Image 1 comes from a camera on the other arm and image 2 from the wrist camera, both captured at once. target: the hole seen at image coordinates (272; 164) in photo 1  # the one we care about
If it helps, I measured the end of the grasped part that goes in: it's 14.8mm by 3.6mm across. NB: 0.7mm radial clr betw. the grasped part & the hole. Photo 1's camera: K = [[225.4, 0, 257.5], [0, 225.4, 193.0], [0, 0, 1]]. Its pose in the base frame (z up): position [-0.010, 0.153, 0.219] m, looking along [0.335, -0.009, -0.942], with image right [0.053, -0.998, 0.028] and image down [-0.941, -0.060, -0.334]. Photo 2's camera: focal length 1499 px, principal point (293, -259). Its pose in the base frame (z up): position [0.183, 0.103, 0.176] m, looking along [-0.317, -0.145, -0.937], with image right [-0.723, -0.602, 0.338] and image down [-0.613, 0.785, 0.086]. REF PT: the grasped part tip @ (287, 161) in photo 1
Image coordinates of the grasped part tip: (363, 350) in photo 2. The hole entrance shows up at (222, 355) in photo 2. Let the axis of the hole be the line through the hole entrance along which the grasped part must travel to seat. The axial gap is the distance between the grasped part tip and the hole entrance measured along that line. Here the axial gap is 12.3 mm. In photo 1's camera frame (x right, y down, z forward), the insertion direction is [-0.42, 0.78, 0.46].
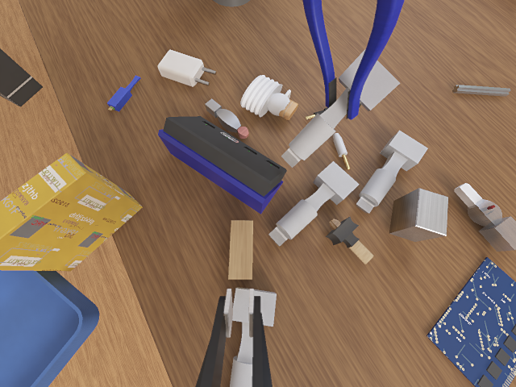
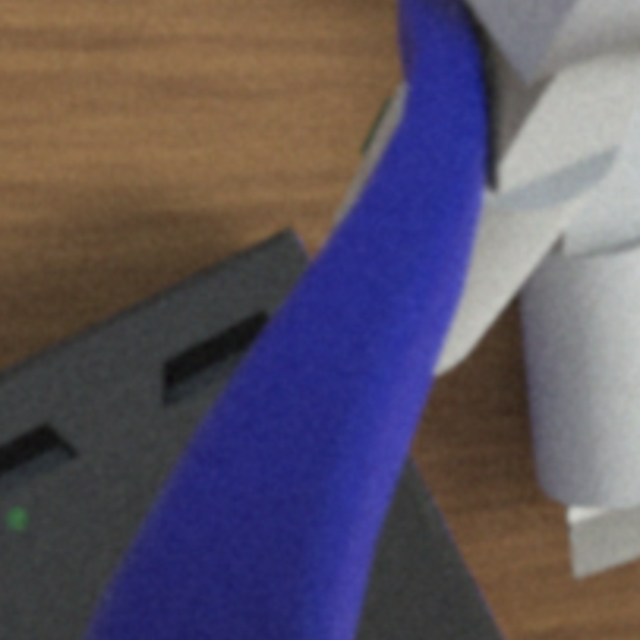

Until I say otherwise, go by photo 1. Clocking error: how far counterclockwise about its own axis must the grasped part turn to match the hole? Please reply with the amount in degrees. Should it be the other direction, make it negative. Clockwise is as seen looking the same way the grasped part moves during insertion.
-1
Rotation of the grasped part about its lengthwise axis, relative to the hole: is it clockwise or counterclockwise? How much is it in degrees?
Counterclockwise, 1 deg
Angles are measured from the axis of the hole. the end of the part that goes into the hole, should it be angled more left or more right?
right
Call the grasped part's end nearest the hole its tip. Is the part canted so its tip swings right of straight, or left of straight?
Left
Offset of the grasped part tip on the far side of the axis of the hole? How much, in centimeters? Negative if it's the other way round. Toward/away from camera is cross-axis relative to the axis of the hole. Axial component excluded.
-1.12
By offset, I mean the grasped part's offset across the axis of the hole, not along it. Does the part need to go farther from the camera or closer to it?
Farther from the camera, by 11.2 mm.
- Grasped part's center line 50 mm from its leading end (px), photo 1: (329, 119)
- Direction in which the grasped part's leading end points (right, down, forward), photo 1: [-0.64, 0.63, 0.45]
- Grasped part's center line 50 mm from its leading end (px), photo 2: (522, 95)
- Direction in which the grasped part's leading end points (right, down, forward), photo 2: [-0.24, 0.70, 0.67]
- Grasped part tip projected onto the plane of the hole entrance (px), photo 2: (356, 380)
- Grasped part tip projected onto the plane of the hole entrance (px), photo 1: (280, 172)
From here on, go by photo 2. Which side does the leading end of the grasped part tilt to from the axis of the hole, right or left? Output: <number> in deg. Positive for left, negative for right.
12
